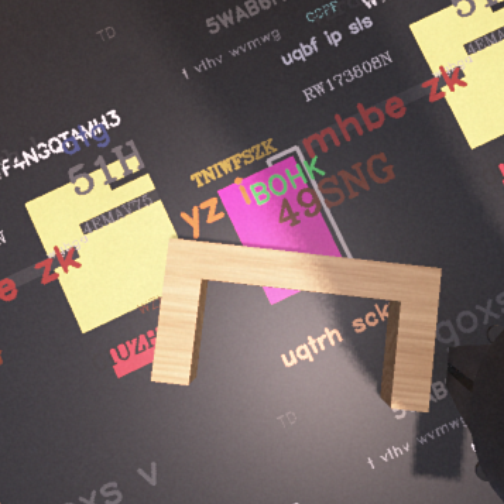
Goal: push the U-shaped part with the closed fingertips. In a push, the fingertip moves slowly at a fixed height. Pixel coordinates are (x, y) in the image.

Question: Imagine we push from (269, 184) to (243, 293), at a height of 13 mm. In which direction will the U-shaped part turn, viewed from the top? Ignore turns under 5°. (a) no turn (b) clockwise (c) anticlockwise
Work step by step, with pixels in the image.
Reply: In the image, it goes mostly down.
The center of mass is at (298, 302).
The push's line passes left of the center of mass.
Pushing down, left of the center of mass, turns it counterclockwise.
Answer: c
